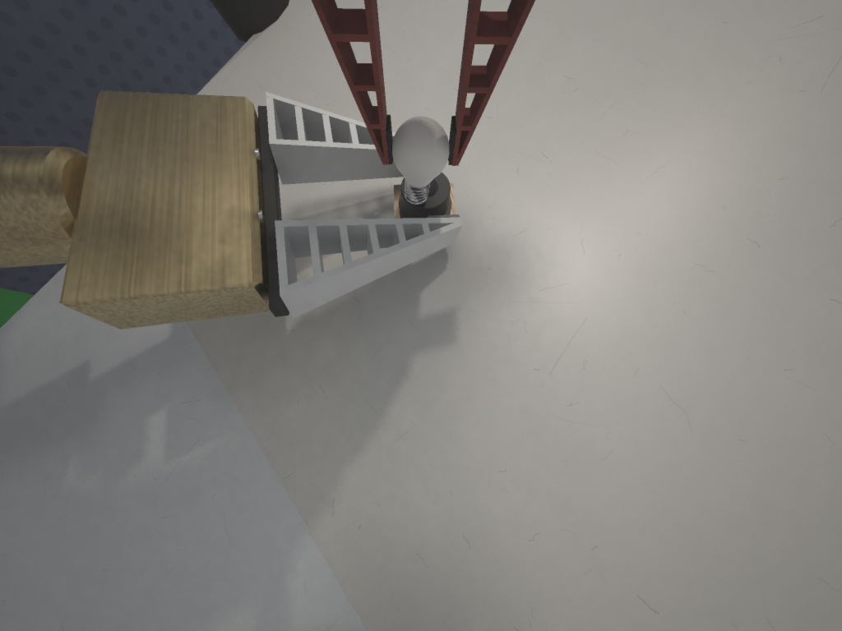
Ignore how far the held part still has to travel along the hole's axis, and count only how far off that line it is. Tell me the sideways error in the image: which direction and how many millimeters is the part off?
Left, 5 mm

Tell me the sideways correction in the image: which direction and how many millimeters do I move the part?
Right, 5 mm

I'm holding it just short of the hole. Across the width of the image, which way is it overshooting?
To the left.

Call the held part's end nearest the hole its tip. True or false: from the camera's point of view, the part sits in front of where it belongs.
True

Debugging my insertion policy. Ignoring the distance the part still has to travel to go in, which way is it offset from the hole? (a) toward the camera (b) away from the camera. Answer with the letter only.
a

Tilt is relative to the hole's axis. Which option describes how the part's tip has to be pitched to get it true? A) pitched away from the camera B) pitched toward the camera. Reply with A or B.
A

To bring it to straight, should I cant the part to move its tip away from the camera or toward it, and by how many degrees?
Tip away from the camera, 4°

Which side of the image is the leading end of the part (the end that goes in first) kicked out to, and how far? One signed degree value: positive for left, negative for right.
4°

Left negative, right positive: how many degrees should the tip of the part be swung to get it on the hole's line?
4°

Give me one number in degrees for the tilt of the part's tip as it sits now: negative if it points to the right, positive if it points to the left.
+4°
